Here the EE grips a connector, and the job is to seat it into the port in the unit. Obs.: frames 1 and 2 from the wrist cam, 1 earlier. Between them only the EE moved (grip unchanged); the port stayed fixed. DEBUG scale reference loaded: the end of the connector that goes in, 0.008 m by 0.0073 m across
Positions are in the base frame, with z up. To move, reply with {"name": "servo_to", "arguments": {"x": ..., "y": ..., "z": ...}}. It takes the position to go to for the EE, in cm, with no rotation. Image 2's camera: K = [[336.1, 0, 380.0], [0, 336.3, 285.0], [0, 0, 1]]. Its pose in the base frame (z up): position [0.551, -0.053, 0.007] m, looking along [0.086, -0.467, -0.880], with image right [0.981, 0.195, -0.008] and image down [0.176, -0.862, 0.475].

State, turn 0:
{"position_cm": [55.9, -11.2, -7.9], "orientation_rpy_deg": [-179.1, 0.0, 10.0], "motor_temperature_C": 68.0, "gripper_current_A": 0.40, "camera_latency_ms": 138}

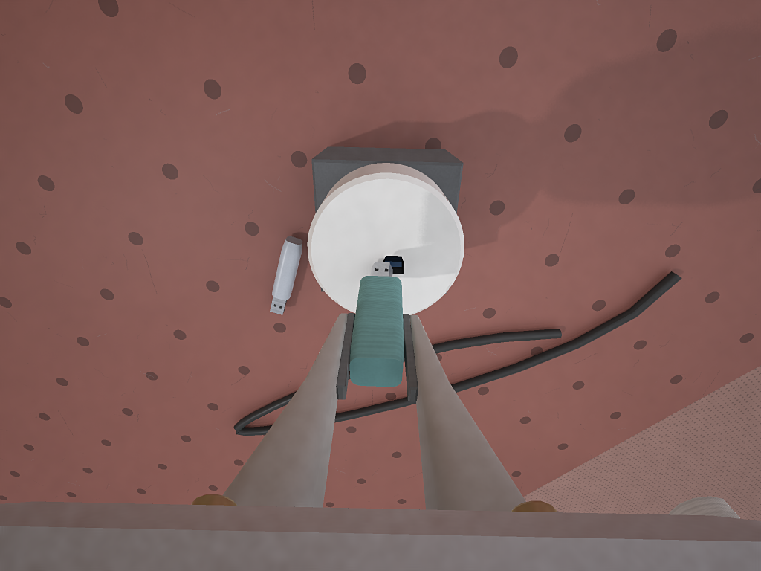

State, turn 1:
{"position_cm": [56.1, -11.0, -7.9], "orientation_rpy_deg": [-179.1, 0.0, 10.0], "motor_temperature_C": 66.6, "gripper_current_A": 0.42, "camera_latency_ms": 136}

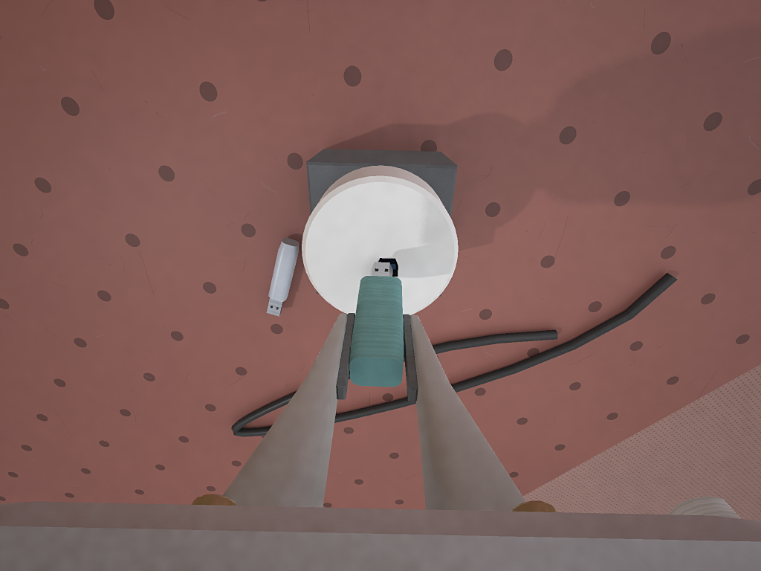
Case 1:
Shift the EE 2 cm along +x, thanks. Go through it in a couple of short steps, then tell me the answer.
Now at [56.1, -11.0, -7.9]
Move by [2.0, 0.0, 0.0]
x: 56.1 + 2.0 = 58.1
y: -11.0 + 0.0 = -11.0
z: -7.9 + 0.0 = -7.9
Answer: {"name": "servo_to", "arguments": {"x": 58.1, "y": -11.0, "z": -7.9}}
